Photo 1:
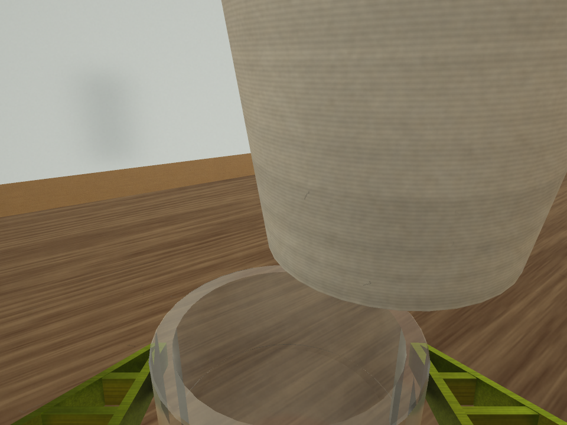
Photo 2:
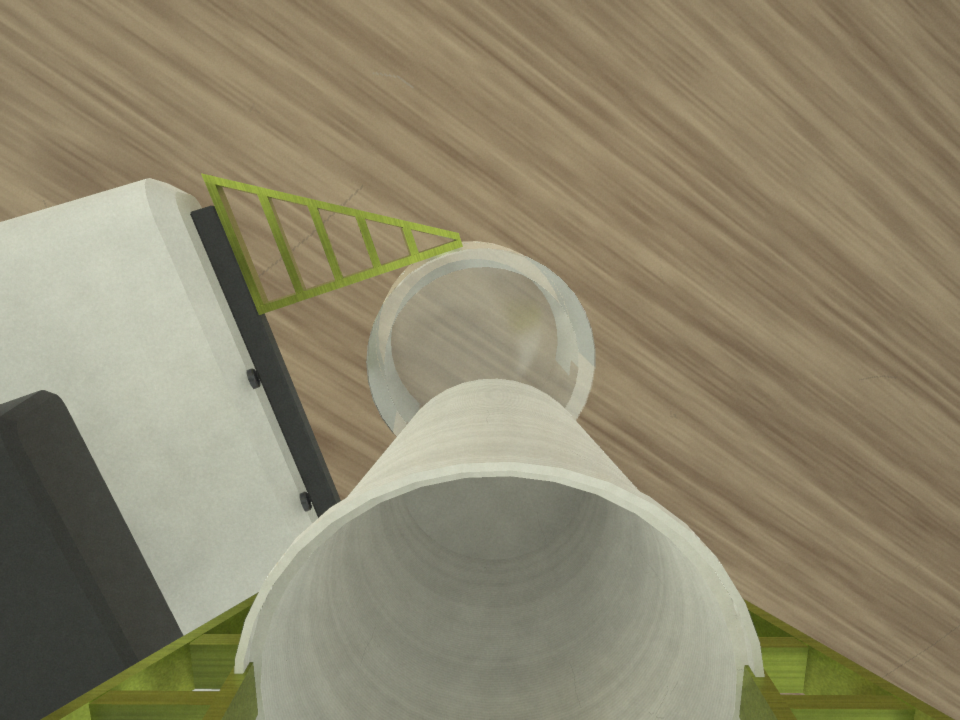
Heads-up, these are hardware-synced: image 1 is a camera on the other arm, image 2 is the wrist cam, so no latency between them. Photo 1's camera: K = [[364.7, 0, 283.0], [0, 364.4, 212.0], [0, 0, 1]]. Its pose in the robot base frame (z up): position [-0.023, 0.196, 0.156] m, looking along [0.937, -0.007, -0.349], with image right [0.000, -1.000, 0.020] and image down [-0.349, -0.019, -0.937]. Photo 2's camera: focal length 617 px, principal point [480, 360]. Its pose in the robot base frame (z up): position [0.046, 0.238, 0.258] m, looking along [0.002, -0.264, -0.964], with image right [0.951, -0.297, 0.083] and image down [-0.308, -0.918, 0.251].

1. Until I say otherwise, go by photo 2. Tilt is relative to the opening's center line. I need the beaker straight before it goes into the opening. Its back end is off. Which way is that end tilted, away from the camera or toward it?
Toward the camera.
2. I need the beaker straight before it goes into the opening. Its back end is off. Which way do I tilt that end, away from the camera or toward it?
Away from the camera.
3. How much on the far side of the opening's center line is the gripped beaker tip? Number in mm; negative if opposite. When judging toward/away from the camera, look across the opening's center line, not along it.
18.3
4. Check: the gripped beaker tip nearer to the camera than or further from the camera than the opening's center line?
Further
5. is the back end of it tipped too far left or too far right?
left
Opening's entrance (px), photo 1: [288, 327]
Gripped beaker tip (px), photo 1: [385, 232]
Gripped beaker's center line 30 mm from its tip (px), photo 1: [400, 61]
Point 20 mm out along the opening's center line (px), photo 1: [289, 248]
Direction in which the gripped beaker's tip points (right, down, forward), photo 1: [0.04, 0.91, 0.42]
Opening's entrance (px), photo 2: [482, 365]
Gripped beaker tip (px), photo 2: [492, 473]
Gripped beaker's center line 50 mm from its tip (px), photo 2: [495, 605]
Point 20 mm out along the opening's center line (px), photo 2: [490, 386]
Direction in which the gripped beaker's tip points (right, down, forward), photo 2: [0.01, -0.22, 0.98]
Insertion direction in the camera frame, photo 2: [-0.08, -0.23, 0.97]
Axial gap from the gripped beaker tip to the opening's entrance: 26.1 mm
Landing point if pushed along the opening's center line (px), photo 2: [483, 433]
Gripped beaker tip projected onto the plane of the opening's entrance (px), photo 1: [373, 344]
